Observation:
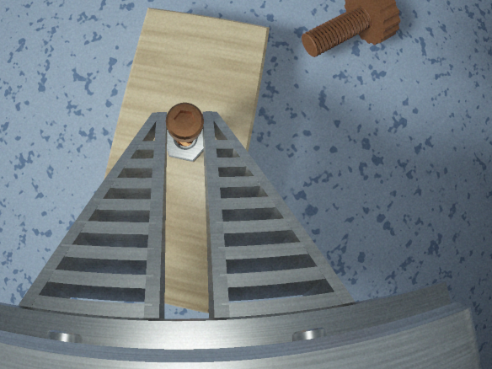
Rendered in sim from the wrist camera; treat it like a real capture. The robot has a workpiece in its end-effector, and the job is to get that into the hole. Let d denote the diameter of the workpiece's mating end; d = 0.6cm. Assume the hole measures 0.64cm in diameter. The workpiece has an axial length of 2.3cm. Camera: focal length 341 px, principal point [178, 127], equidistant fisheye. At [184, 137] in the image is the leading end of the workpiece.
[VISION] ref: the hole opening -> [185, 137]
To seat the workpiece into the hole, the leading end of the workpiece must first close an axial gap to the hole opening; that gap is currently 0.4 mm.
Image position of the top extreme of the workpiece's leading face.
[184, 127]
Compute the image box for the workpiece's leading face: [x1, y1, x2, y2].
[175, 127, 194, 146]
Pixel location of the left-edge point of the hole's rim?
[175, 137]
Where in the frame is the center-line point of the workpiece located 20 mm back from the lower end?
[184, 123]
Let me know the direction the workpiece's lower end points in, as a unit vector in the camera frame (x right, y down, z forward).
[0.02, 0.20, 0.98]
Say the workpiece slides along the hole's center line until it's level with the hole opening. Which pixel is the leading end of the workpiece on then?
[185, 137]
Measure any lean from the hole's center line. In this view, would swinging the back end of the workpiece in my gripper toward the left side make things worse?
No
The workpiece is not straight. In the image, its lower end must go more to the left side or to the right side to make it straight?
right
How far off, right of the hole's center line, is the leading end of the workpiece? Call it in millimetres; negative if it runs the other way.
0
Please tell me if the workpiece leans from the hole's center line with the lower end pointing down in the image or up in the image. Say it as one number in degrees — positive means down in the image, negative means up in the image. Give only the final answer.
3
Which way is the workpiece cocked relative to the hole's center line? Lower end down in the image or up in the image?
down
